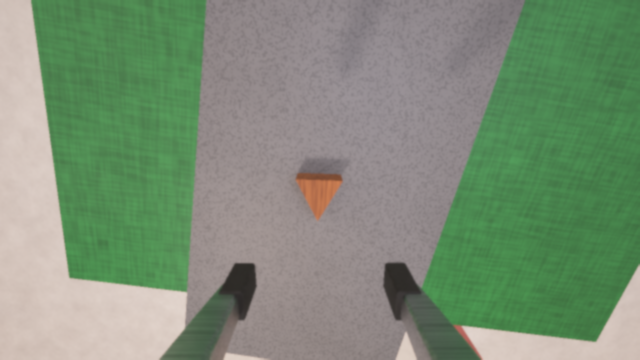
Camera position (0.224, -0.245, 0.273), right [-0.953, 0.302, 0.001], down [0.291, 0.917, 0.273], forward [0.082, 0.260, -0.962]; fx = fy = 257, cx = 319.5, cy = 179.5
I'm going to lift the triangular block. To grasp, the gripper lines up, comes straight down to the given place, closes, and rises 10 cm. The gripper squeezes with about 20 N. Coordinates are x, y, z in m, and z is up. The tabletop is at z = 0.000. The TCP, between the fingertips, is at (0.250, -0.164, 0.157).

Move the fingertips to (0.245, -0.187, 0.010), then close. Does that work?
No.
